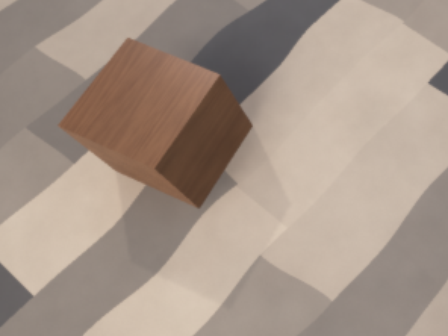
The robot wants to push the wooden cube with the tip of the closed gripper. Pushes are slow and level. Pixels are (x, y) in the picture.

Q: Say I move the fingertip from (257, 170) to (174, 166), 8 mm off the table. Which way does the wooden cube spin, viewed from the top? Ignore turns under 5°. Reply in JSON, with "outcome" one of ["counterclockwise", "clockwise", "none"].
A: {"outcome": "clockwise"}
